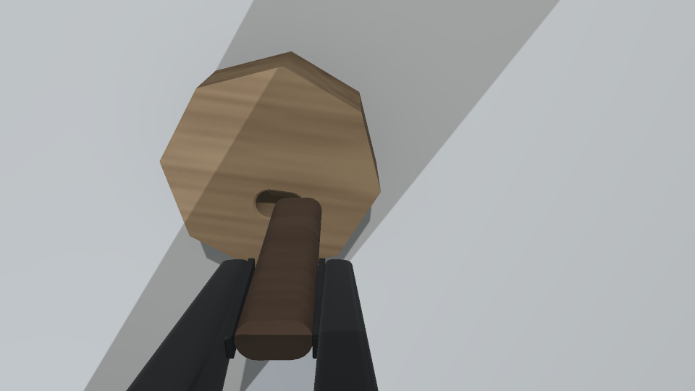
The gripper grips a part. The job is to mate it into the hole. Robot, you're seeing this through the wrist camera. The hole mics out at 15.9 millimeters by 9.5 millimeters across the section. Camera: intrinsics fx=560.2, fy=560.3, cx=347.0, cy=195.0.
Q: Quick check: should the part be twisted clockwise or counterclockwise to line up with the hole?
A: clockwise
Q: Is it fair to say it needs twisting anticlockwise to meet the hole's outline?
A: No
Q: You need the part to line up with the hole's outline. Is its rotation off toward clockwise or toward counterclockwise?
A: It's off toward counterclockwise.
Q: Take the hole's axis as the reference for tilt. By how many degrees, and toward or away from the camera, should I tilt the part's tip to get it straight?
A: 5 degrees, toward the camera.
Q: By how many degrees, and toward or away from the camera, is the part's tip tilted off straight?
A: 5 degrees, away from the camera.
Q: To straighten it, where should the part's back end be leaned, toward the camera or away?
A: It should be leaned away from the camera.
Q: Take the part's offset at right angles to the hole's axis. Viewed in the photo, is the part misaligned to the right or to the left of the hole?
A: Right
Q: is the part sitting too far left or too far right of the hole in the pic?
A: too far right
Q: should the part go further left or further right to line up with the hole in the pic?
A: further left
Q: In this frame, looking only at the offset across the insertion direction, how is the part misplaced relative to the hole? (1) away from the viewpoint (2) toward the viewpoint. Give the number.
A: 2
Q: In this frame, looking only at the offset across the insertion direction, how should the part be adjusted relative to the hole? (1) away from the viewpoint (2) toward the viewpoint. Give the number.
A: 1
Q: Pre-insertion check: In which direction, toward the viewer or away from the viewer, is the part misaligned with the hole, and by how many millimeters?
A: Toward the viewer, 2.5 mm
